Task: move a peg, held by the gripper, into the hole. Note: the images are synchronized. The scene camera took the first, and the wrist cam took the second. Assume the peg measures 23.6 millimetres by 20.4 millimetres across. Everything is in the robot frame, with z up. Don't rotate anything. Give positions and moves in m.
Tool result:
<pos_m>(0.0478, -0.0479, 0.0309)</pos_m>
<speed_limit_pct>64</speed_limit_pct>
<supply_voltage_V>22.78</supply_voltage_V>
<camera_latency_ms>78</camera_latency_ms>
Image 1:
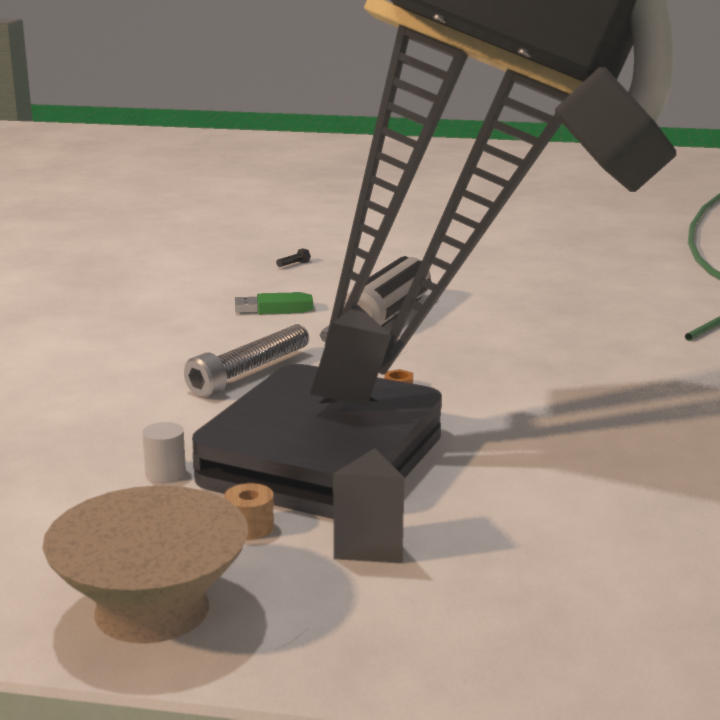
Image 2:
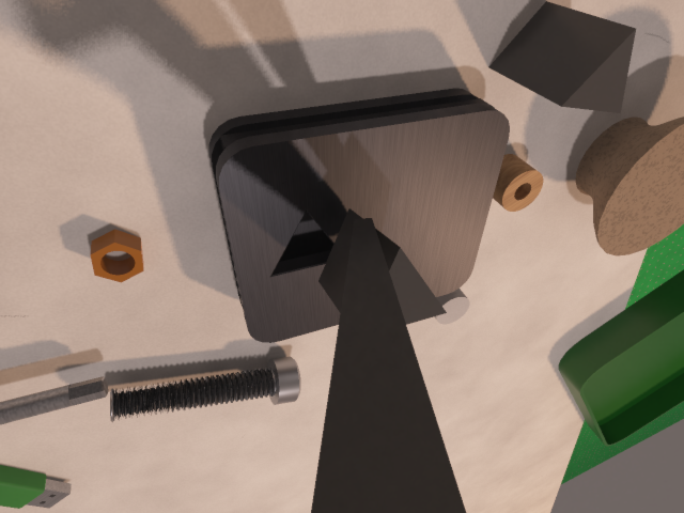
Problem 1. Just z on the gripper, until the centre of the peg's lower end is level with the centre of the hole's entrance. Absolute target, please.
(0.0478, -0.0479, 0.0242)
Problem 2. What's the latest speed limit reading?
64%
